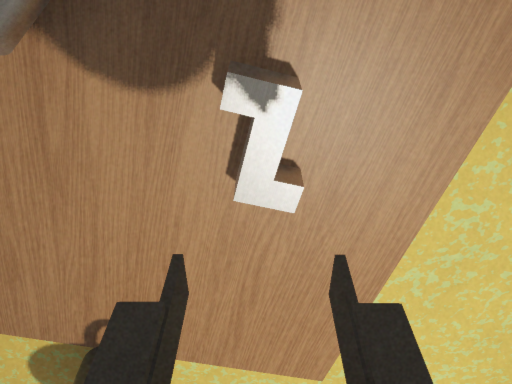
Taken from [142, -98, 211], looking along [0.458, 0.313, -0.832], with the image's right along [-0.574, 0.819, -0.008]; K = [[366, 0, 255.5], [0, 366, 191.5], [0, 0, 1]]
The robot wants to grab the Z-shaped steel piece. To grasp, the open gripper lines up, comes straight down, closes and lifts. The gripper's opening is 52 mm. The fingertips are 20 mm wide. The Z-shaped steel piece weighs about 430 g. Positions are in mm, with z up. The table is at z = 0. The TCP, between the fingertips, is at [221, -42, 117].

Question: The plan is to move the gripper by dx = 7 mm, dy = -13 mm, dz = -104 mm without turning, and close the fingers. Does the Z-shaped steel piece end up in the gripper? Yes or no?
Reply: No

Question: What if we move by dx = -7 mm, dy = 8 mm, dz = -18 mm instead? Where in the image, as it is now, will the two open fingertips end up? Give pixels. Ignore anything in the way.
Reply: [220, 237] and [350, 238]

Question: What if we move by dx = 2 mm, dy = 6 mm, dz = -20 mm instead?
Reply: [203, 246] and [329, 246]
